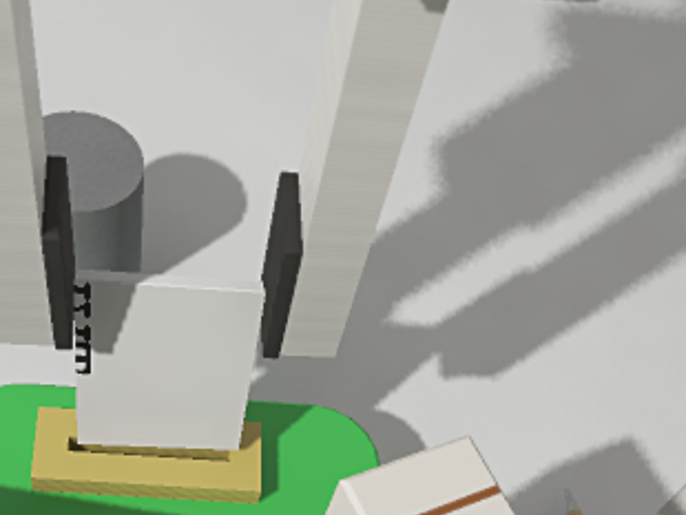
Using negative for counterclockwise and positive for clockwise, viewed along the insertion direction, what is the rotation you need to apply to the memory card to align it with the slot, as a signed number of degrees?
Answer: +2°

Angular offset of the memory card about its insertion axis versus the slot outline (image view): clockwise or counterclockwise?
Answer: counterclockwise

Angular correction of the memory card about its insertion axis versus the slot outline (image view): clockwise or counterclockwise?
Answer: clockwise

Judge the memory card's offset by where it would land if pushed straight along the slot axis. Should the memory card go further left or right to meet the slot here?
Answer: left

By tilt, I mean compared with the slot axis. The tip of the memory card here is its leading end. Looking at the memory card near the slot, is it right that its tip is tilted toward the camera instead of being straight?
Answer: Yes
